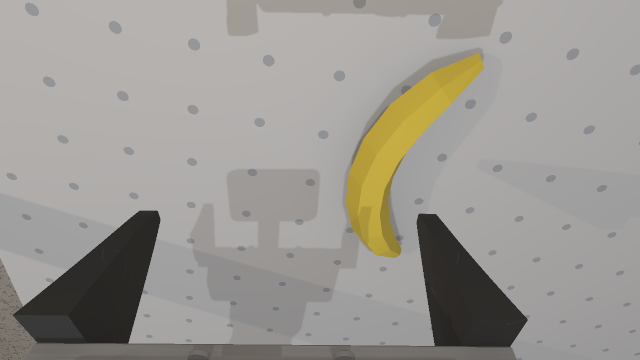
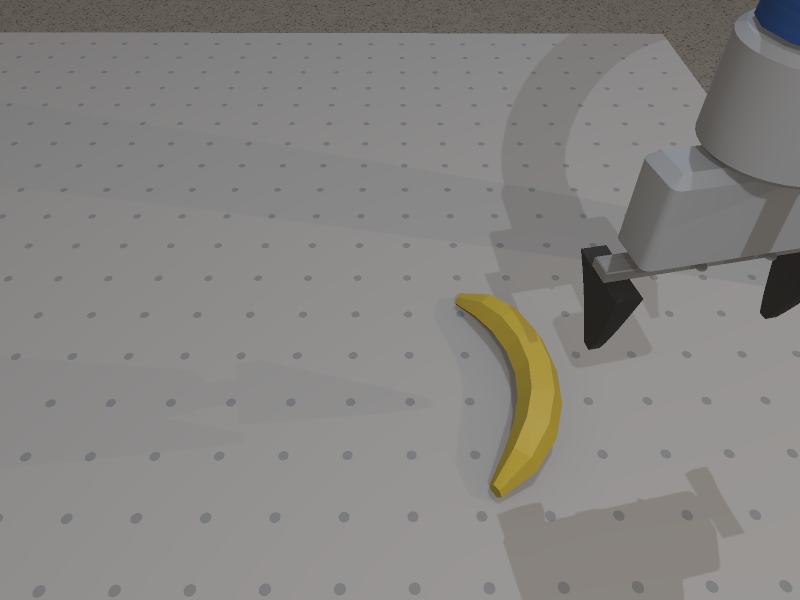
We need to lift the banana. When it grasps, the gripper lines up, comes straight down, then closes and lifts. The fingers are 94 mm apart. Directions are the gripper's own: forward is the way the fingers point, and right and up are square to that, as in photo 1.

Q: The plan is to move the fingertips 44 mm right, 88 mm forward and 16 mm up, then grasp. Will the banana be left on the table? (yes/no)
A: yes
